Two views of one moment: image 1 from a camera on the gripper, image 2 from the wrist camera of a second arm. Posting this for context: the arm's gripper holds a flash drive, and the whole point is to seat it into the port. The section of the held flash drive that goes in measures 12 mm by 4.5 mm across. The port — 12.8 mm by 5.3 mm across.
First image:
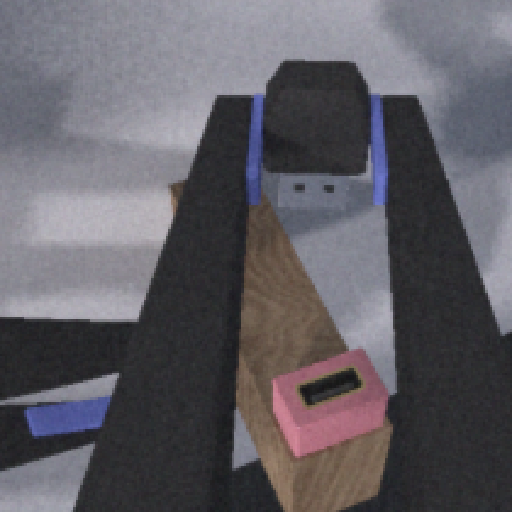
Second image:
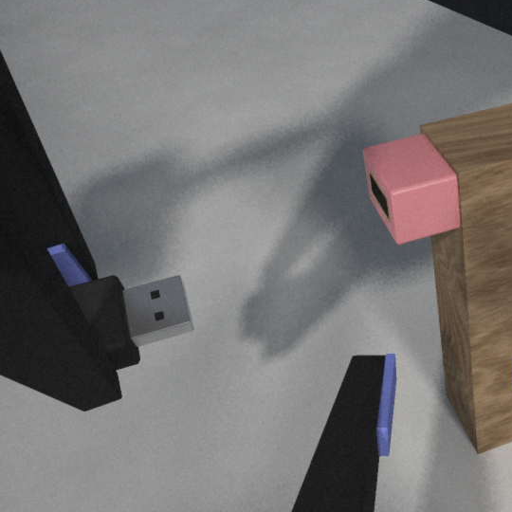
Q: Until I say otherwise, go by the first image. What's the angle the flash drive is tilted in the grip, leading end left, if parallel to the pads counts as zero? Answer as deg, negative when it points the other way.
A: 2
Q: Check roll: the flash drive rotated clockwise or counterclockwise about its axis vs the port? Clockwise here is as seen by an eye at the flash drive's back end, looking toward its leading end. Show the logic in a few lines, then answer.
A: Across its leading end, its midline runs from (279, 199) to (345, 200)
Matched to the port, that would run from (282, 209) to (342, 191)
So it's rolled about 24° clockwise
Answer: clockwise
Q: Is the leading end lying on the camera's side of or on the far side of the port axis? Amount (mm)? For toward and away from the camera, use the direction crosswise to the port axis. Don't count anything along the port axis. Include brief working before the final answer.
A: The first image: leading end at (312, 200), port at (330, 386)
The second image: leading end at (187, 302), port at (379, 195)
Let g be the gap along the axis, d the offset away from the first image's camera, and s the offset to the right in the first image
s ≈ -5.2 mm
In the first image it looks 33.7 mm out along the axis: 0.48 g + 0.87 d + 0.02 s = 33.7
In the second image it looks 45.5 mm out along the axis: 0.98 g + 0.16 d + 0.1 s = 45.5
Solving: g = 44.6 mm, d = 14.2 mm
Answer: 14.2 mm to the far side
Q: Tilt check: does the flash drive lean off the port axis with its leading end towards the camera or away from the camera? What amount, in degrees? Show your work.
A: If it were straight, the flash drive would be seen about 41° from end-on
It's seen about 42° from end-on
Its back end leans 42 - 41 = 1° away from the camera, so its leading end points towards the camera
Answer: 1° towards
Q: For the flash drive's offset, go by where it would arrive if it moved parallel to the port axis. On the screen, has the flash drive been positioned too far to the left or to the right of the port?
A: It has been positioned too far to the left.
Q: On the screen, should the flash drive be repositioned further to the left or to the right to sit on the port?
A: It should be repositioned further to the right.
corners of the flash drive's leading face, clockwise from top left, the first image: (280, 190), (345, 191), (346, 210), (279, 208)
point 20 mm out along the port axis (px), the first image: (334, 337)
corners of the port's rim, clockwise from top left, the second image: (369, 171), (386, 199), (389, 220), (372, 191)
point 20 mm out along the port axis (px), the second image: (288, 219)
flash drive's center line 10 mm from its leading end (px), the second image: (138, 315)
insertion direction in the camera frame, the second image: [0.93, -0.26, 0.27]
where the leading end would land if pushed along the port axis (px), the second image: (385, 247)
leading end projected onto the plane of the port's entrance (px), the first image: (308, 330)
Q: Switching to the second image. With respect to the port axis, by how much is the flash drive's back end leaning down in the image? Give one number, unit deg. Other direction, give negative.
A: 0
